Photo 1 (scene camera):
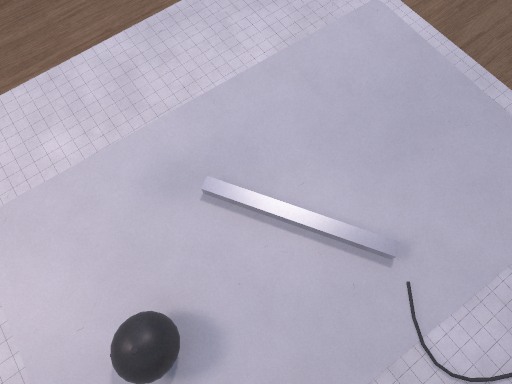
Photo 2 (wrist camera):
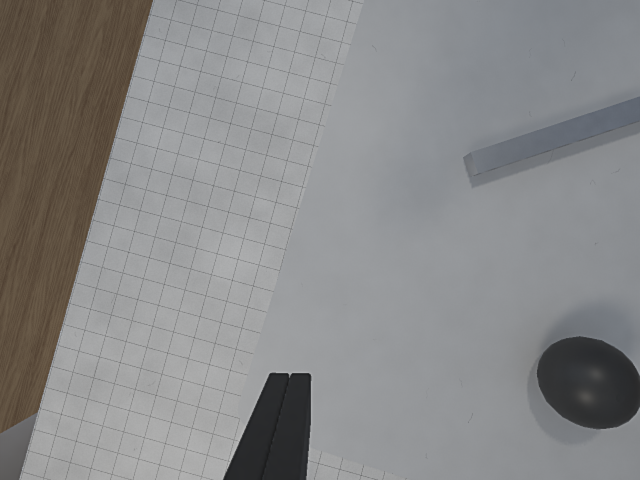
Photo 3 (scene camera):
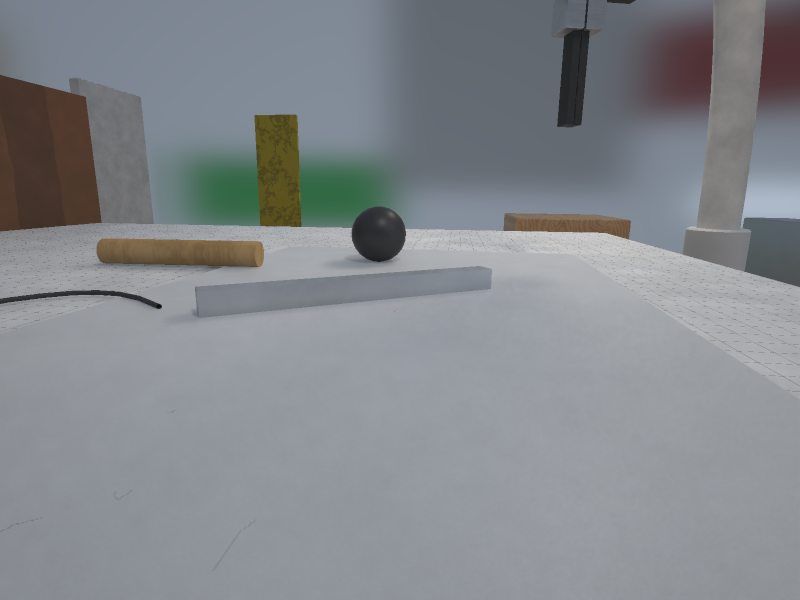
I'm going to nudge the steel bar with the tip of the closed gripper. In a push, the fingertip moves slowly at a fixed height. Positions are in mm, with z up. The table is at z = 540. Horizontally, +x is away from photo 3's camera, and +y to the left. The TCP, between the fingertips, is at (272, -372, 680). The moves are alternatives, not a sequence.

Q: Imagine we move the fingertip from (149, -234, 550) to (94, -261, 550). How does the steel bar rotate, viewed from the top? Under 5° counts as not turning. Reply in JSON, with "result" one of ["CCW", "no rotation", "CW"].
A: {"result": "CW"}

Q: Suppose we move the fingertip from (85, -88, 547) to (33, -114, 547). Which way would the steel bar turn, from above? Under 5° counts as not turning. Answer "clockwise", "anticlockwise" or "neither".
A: anticlockwise

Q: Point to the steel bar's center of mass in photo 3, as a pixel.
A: (361, 287)

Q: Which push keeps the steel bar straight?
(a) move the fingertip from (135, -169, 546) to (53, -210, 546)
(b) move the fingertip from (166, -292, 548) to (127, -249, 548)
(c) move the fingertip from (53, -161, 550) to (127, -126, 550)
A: (b)

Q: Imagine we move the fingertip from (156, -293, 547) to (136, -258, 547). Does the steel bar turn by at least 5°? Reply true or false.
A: false

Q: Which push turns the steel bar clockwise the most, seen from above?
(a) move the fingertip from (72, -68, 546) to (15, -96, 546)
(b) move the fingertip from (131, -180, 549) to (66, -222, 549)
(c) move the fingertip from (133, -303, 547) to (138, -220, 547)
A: (b)
